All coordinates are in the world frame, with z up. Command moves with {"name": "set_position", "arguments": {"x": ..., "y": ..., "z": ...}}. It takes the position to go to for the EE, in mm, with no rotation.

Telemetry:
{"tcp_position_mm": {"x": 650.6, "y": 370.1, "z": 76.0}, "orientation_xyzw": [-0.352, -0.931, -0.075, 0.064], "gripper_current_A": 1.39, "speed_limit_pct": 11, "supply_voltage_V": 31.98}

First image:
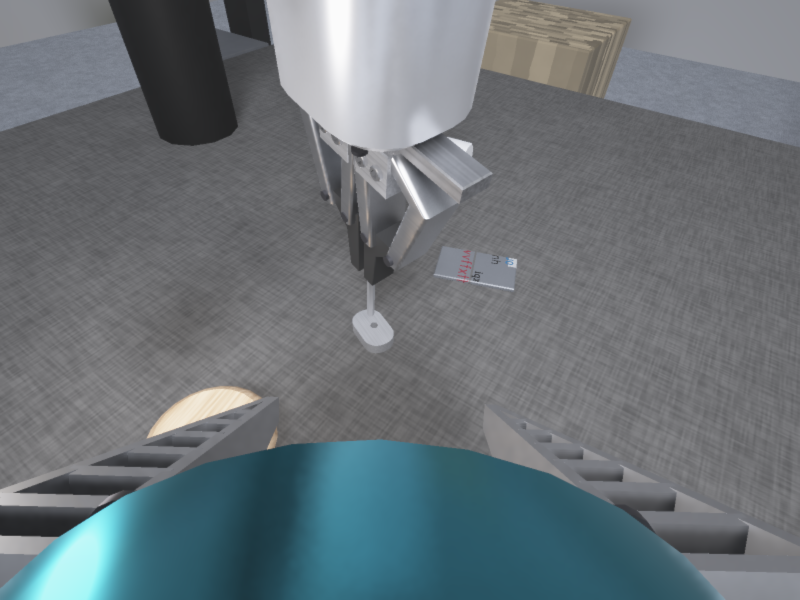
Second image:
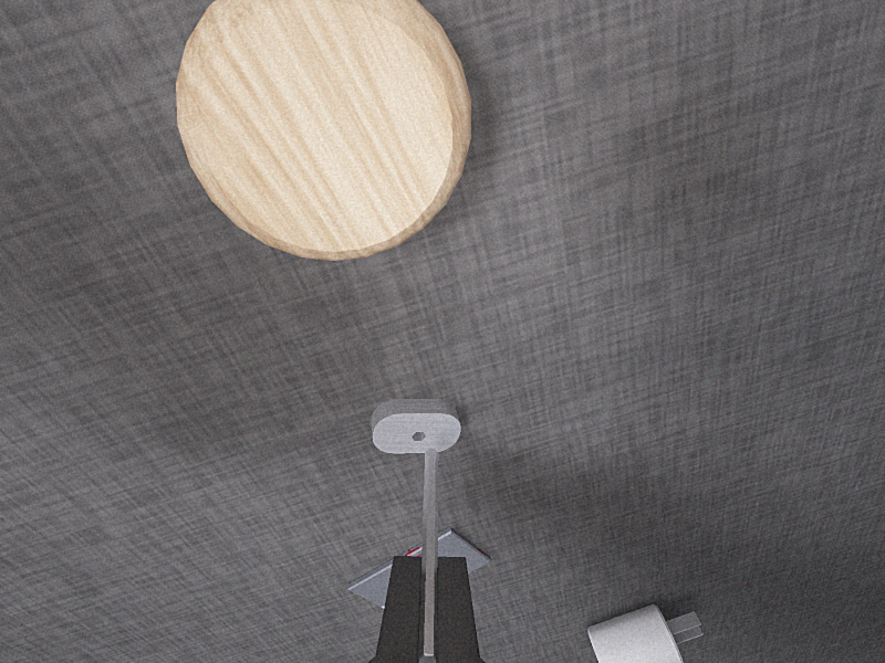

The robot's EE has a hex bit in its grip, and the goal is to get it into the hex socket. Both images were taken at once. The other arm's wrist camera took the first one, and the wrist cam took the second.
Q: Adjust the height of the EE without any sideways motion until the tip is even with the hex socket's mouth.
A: {"name": "set_position", "arguments": {"x": 650.6, "y": 370.1, "z": 69.0}}

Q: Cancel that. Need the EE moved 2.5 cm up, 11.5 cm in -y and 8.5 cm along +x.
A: {"name": "set_position", "arguments": {"x": 735.6, "y": 255.1, "z": 101.0}}
